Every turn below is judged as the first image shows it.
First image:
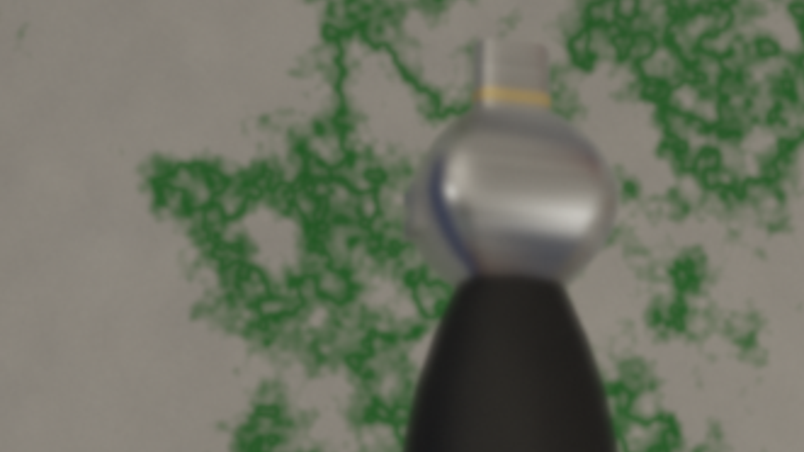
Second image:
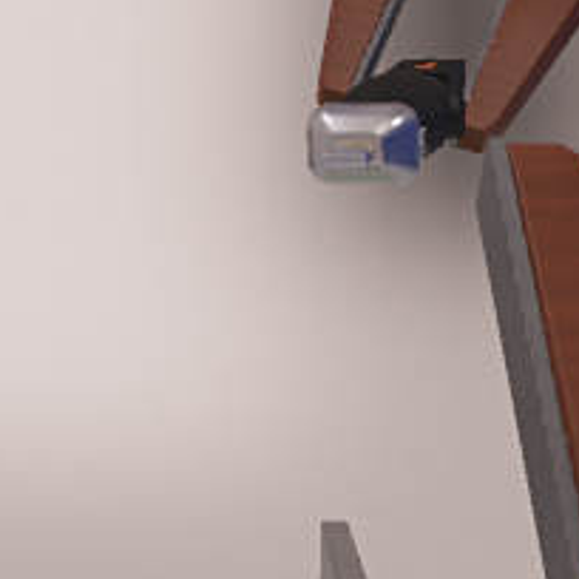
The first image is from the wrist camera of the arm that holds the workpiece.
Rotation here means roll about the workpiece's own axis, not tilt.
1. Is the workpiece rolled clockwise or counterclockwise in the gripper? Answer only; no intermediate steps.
Clockwise

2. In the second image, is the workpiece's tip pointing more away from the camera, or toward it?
Toward
